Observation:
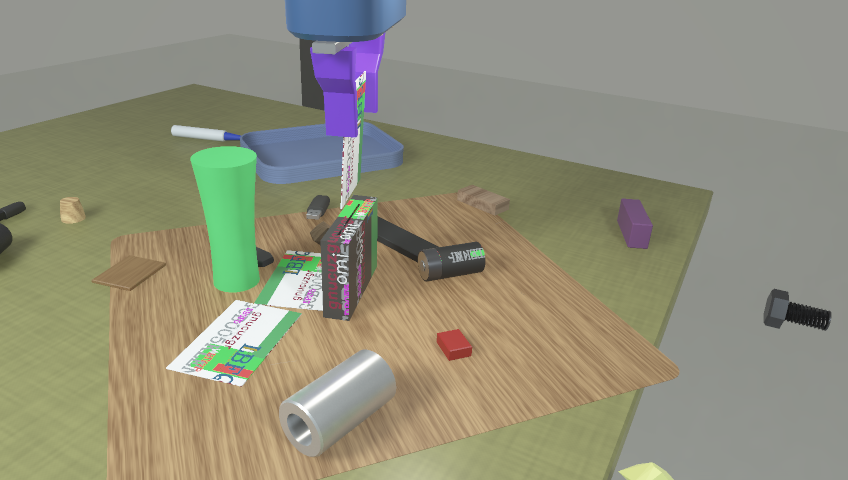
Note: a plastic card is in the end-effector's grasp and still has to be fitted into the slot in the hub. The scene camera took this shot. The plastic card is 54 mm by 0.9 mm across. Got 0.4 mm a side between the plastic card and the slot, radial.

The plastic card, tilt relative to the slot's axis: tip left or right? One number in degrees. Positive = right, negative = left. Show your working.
Tip at [350, 193]
50 mm back along its center line: [353, 130]
If it were straight, that would be at [350, 129]
The difference has a component of 3.6 px right
At about 1.41 px/mm, that's 3.6 / 1.41 = 2.6 mm
Its rear end leans asin(2.6 / 50) = 3° that way, so its tip points left
So: -3
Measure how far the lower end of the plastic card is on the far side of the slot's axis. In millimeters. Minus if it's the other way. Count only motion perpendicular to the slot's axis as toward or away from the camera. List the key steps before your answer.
Tip at [350, 193], slot at [349, 218]
Gap along the axis ≈ 13.8 mm
Pushed straight in, it lands at [351, 210]
Its miss has a component of 8.4 px farther from the camera
Scale that way ≈ 0.56 px/mm
Offset = 8.4 / 0.56 = 15.0 mm
So: 15.0
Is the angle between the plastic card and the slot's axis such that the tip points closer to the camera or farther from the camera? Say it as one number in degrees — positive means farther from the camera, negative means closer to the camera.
3
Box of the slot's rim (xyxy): [337, 204, 360, 234]
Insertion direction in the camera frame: [-0.04, 0.89, 0.46]
